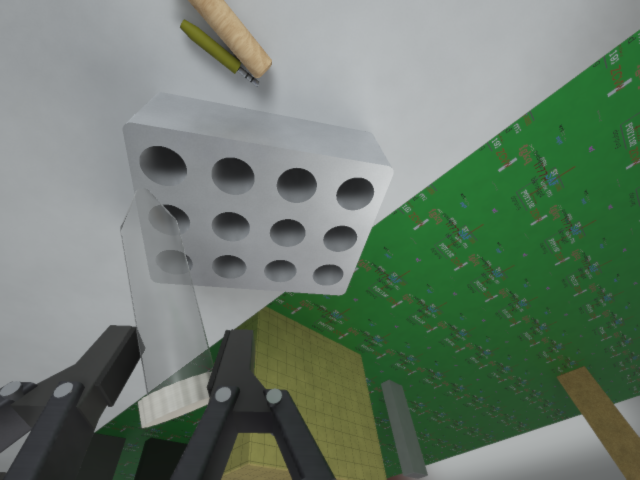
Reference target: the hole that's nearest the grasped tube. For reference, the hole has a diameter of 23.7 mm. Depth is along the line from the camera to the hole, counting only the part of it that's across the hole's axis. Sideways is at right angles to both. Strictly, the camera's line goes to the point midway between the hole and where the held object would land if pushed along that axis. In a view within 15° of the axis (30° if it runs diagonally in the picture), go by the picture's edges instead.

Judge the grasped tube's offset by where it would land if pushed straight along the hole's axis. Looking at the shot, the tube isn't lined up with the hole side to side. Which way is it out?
Left
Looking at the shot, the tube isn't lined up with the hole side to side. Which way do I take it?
Right
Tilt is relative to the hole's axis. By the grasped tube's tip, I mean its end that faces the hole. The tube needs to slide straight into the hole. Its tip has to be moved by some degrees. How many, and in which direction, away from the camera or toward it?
5.4 degrees, away from the camera.
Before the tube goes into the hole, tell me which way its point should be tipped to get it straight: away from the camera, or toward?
Away
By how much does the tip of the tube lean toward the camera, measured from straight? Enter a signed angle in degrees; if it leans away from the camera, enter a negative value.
5.4°
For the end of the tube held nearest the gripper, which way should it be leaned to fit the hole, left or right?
left
